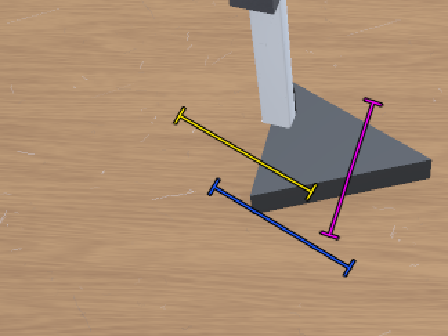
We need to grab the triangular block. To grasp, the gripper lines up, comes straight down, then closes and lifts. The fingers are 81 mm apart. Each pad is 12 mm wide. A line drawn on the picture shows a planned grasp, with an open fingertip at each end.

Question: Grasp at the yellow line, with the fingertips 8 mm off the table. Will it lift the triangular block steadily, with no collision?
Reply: No.
